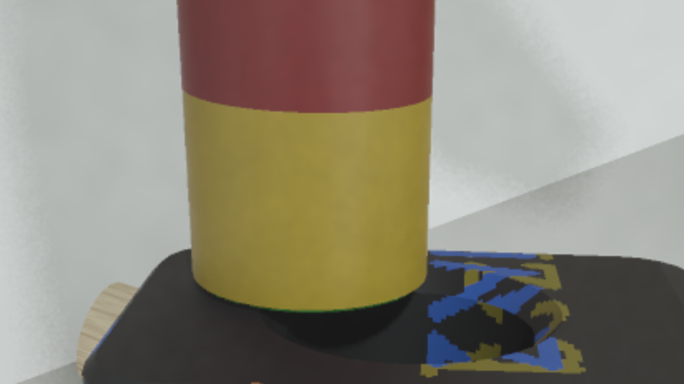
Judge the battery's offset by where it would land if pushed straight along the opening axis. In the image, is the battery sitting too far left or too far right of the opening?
Left
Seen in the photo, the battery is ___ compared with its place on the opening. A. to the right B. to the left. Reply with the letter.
B
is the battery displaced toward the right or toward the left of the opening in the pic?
toward the left
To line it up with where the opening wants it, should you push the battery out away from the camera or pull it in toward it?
Pull in
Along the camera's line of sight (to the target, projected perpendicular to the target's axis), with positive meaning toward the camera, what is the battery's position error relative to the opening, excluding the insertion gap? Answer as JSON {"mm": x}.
{"mm": -5}
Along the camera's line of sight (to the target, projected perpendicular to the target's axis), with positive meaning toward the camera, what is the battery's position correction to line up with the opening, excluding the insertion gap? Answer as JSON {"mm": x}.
{"mm": 5}
